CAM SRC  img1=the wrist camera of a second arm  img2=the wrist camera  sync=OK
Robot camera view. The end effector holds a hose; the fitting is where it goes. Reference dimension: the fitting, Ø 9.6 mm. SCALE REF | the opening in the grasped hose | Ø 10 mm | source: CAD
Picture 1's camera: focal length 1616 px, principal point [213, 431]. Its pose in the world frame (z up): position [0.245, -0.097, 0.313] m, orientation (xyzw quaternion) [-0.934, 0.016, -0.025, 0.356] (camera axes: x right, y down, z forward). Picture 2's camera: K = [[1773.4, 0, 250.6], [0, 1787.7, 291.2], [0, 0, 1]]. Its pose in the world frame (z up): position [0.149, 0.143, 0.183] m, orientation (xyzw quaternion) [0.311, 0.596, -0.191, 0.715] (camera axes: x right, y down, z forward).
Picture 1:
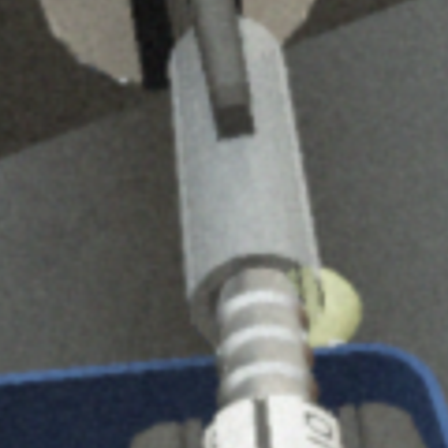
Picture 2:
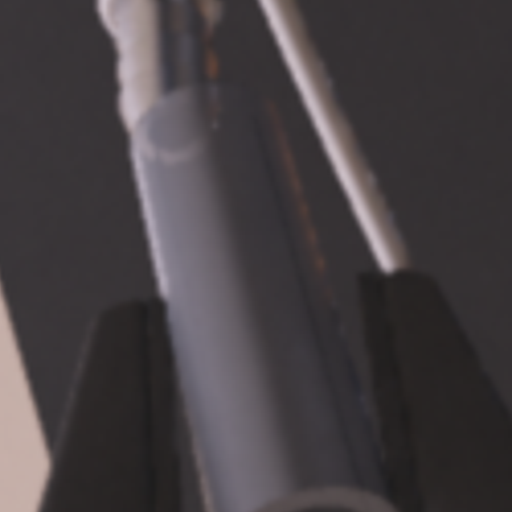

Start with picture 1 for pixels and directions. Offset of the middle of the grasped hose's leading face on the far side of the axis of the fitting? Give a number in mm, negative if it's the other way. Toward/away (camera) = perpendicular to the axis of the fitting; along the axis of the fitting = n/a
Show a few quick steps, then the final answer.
Picture 1: leading end at [256, 306], fitting at [258, 295]
Picture 2: leading end at [207, 138], fitting at [172, 133]
Let g be the gap along the axis, d the offset away from picture 1's camera, and s the offset to the right in picture 1
s ≈ -0.3 mm
In picture 1 it looks -1.1 mm out along the axis: 0.7 g - 0.71 d = -1.1
In picture 2 it looks 3.1 mm across the axis (right is positive): 1.0 d + 0.07 s = 3.1
Solving: g = 1.6 mm, d = 3.1 mm
Final answer: 3.1
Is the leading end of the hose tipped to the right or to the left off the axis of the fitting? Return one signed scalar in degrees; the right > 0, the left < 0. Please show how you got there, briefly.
Leading end at [256, 306]
20 mm back along its center line: [242, 193]
If it were straight, that would be at [244, 177]
The difference has a component of 3.8 px to the left
At about 9.07 px/mm, that's 3.8 / 9.07 = 0.4 mm
Its tail end leans asin(0.4 / 20) = 1° that way, so its leading end points to the right
Final answer: 1
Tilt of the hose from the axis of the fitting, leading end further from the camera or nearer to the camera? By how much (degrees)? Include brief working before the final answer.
Leading end at [256, 306]
20 mm back along its center line: [242, 193]
If it were straight, that would be at [244, 177]
The difference has a component of 14.4 px further from the camera
At about 6.95 px/mm, that's 14.4 / 6.95 = 2.1 mm
Its tail end leans asin(2.1 / 20) = 6° that way, so its leading end points nearer to the camera
Final answer: 6° nearer
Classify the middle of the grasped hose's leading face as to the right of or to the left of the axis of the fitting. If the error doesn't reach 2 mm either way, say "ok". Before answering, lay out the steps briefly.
Leading end at [256, 306], fitting at [258, 295]
Gap along the axis ≈ 1.6 mm
Pushed straight on, it lands at [257, 317]
Its miss has a component of 2.5 px to the left
Scale that way ≈ 9.97 px/mm
Offset = 2.5 / 9.97 = 0.3 mm
Final answer: ok
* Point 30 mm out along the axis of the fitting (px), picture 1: [240, 106]
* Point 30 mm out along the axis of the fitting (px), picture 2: [192, 382]
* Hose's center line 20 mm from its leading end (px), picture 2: [246, 292]
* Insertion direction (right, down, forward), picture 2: [-0.08, -0.74, 0.67]
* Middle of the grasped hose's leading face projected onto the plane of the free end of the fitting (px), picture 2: [205, 126]
